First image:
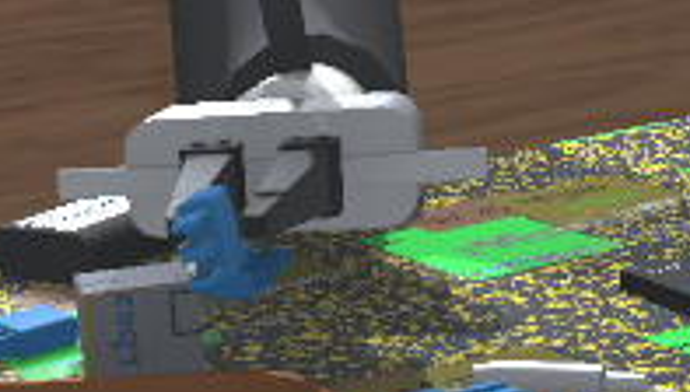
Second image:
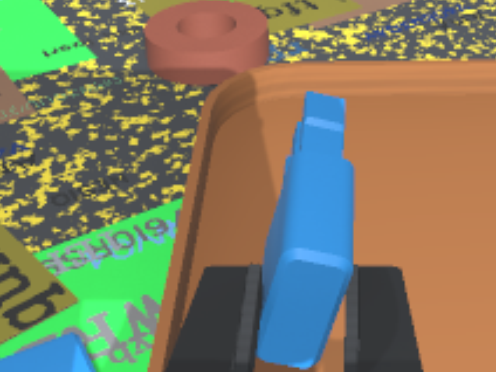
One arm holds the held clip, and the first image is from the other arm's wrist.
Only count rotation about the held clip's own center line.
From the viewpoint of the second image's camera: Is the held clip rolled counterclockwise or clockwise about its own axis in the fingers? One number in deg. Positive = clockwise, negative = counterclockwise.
15
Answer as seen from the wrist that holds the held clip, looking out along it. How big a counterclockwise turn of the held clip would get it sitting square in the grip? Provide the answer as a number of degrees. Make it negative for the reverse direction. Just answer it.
15
